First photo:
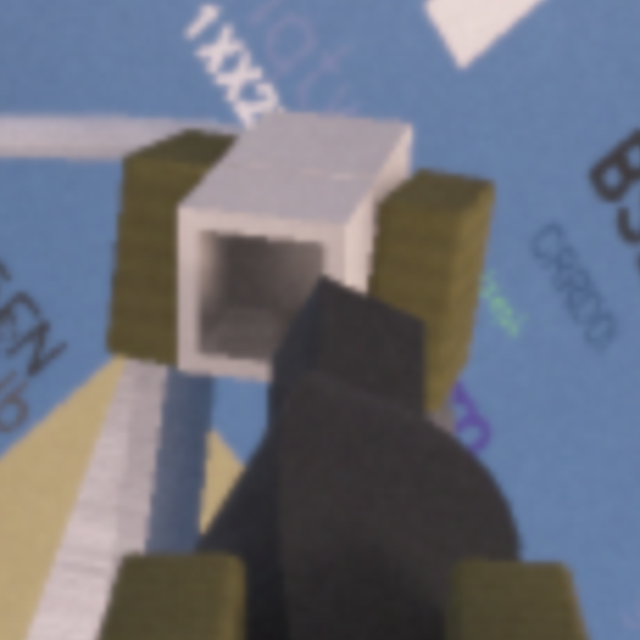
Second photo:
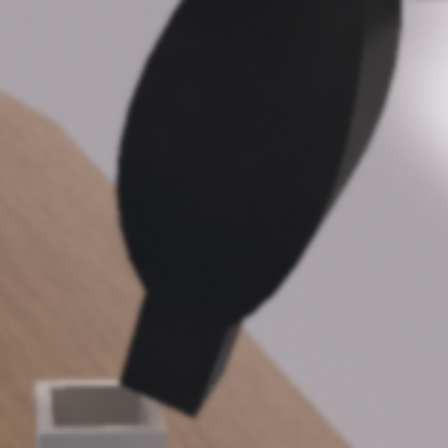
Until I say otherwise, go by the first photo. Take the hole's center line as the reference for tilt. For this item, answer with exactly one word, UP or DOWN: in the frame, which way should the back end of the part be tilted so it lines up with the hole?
UP
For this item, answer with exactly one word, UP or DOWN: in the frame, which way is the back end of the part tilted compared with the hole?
DOWN
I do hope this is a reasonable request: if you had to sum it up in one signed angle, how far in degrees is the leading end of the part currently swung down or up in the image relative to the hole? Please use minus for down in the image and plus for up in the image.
+17°
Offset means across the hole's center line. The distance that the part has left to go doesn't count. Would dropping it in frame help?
No
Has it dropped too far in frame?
Yes
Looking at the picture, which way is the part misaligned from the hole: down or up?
Down
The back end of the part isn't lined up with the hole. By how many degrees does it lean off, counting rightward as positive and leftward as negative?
+9°
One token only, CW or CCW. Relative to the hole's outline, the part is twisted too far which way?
CW
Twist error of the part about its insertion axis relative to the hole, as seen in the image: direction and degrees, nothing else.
clockwise 26°
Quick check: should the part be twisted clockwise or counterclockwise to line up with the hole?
counterclockwise
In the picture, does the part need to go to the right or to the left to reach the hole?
It needs to go to the left.
